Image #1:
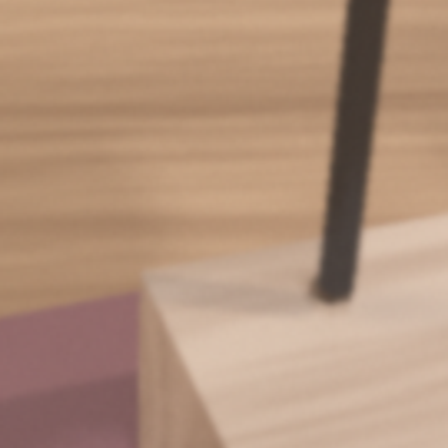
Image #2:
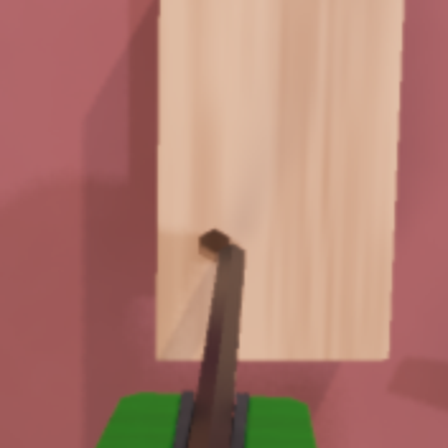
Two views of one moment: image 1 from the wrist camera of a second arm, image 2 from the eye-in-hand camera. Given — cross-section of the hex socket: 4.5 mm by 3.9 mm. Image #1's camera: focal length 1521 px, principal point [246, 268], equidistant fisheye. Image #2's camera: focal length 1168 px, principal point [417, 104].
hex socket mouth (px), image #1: [330, 289]
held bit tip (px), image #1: [336, 285]
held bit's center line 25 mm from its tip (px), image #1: [365, 31]
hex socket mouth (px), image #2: [214, 245]
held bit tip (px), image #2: [232, 256]
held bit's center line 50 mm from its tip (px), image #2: [211, 431]
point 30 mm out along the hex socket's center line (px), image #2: [199, 328]
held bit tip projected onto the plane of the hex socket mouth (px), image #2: [233, 251]
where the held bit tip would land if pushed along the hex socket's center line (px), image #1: [333, 308]
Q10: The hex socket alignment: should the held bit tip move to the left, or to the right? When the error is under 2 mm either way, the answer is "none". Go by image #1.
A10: none
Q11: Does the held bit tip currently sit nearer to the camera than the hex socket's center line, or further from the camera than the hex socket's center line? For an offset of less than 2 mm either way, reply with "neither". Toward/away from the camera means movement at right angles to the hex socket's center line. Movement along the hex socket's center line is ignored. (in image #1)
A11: nearer
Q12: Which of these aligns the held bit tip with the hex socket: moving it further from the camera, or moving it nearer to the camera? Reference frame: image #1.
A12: further
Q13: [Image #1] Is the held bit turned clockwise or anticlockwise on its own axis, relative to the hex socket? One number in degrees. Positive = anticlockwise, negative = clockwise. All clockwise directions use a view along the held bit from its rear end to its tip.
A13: -1
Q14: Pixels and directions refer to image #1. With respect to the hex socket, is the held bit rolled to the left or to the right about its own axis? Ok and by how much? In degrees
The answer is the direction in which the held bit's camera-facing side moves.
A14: left, 1°
